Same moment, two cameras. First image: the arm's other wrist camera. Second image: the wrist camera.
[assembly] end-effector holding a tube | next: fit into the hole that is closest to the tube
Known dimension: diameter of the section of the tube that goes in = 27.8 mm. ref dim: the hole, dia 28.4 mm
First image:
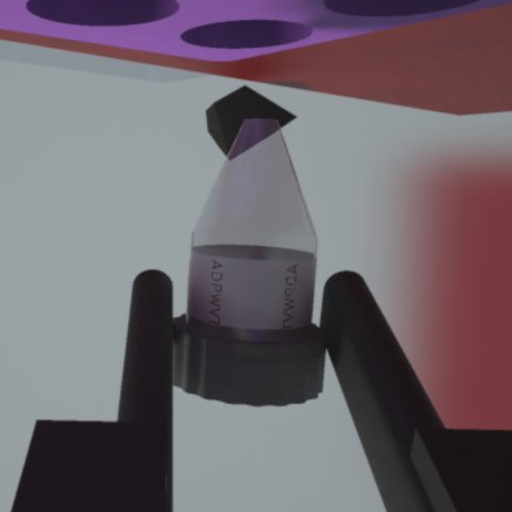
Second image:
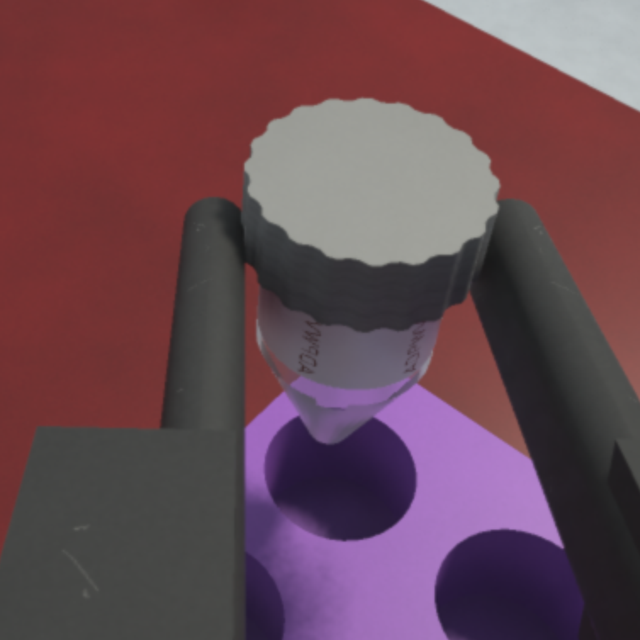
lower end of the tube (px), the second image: (327, 427)
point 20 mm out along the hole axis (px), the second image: (347, 410)
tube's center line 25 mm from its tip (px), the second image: (343, 333)
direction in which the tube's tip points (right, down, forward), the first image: [0.04, -0.99, -0.15]
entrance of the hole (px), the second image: (339, 470)
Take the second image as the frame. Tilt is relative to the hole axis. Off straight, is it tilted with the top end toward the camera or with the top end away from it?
Top away
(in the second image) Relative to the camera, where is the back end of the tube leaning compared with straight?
Away from the camera
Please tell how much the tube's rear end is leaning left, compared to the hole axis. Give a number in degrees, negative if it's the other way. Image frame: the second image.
-2
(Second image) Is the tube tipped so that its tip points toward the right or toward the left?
Its tip points toward the left.
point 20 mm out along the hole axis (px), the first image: (243, 128)
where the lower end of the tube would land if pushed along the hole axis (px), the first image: (263, 32)
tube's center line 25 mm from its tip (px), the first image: (253, 234)
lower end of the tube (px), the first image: (261, 119)
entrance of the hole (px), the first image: (245, 35)
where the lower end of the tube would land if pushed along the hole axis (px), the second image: (321, 482)
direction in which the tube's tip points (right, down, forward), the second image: [0.00, 0.74, 0.68]
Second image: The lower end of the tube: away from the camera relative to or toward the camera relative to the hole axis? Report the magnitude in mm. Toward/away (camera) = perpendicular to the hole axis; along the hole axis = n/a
3 mm toward
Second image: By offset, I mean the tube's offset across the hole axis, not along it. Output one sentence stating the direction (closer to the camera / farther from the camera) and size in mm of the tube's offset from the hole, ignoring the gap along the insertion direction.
The tube is 3 mm closer to the camera.
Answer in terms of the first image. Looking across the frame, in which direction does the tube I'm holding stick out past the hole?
To the right.
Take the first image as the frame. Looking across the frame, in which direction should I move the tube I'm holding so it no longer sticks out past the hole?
To the left.
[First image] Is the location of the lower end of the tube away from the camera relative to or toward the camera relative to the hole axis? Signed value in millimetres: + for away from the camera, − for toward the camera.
-2
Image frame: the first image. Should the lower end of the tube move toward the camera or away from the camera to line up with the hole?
away
